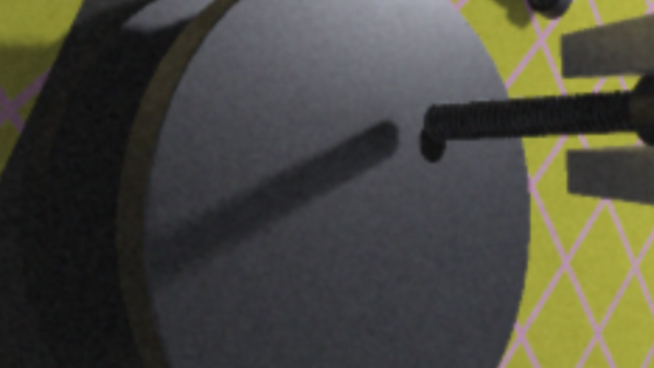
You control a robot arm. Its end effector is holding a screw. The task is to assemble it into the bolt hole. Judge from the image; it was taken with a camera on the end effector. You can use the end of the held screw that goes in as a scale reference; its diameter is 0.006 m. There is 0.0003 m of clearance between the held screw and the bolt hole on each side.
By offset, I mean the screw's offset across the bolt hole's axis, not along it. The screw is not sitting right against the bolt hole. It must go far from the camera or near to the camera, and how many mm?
Far from the camera, by 4.0 mm.
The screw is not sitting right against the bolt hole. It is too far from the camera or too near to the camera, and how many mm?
Too near to the camera, by 4.0 mm.
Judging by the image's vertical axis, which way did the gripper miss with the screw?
Up
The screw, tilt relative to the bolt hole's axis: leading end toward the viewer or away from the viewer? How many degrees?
2 degrees away
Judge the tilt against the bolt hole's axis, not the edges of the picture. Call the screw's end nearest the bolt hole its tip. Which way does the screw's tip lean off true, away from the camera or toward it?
Away
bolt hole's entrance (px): [432, 142]
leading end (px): [436, 122]
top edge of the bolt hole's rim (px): [431, 122]
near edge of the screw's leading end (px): [422, 122]
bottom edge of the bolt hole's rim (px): [433, 162]
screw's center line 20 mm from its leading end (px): [537, 116]
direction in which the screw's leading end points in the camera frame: [-0.64, 0.05, 0.77]
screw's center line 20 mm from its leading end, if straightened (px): [541, 117]
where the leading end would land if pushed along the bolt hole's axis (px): [415, 123]
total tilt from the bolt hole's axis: 2 degrees
